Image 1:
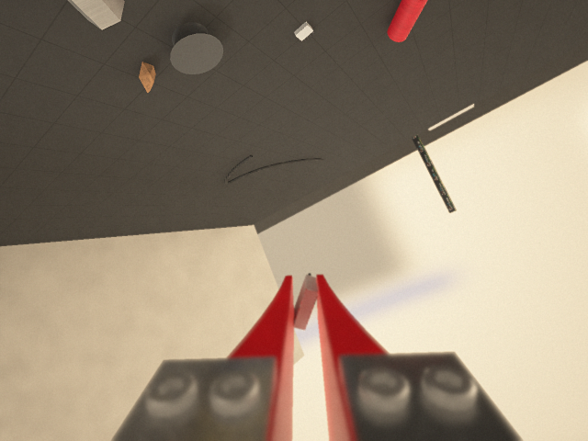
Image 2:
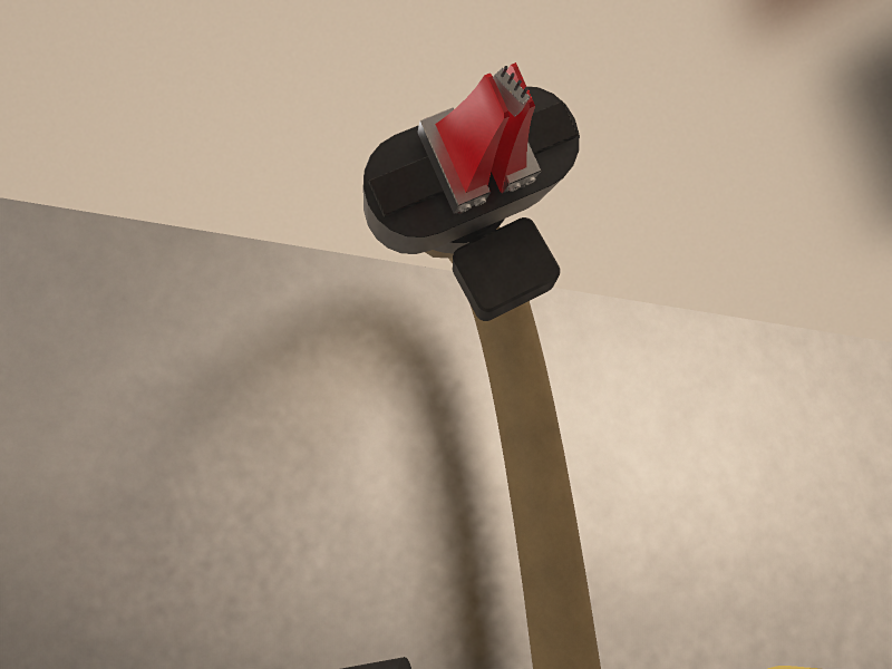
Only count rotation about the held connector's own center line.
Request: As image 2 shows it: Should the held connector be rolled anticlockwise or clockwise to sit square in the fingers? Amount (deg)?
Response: 21° clockwise

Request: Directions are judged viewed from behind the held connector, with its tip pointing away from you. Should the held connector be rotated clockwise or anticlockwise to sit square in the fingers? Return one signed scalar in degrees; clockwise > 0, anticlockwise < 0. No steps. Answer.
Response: -21

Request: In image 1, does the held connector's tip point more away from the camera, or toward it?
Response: away

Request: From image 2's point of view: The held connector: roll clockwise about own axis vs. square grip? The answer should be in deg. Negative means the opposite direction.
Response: -21

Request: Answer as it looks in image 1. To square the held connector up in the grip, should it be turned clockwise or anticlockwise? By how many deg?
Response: 21° anticlockwise
